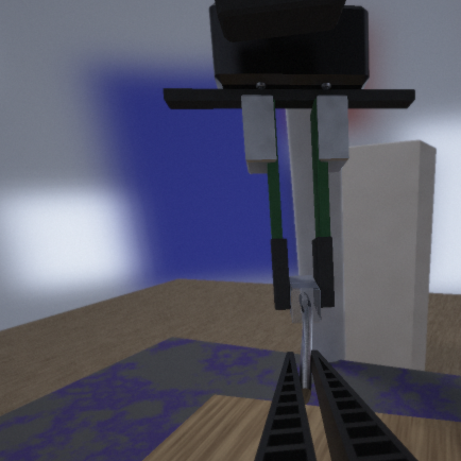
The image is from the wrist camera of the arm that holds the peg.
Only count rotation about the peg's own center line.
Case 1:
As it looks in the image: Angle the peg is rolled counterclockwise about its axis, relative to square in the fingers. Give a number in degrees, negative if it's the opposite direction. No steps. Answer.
-15.6
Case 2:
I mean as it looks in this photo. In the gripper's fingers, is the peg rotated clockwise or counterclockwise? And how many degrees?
Clockwise, 15.6°
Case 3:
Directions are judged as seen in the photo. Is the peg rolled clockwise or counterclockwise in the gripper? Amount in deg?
Clockwise, 15.6°
